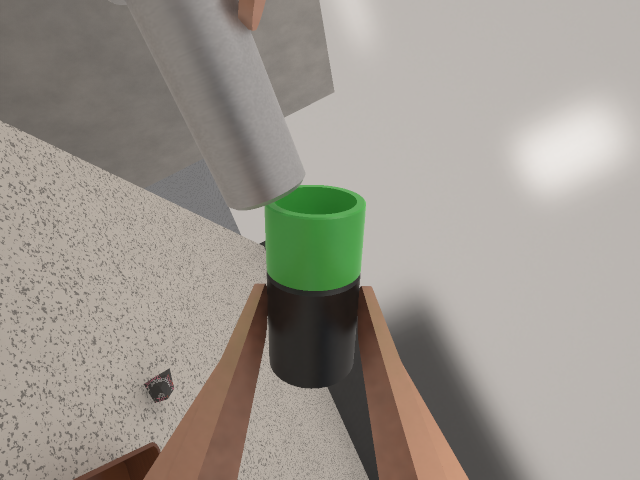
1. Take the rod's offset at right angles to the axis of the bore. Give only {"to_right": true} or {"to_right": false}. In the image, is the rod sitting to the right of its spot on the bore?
{"to_right": false}
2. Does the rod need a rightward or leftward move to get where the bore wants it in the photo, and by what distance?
Rightward, 11.6 mm
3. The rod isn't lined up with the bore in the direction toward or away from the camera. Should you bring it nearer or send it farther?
Farther
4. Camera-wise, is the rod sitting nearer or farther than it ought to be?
nearer
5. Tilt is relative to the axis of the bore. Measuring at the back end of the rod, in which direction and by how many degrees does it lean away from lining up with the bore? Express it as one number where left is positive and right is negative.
+21°
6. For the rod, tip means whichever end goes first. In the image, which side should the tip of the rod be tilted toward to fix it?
Left
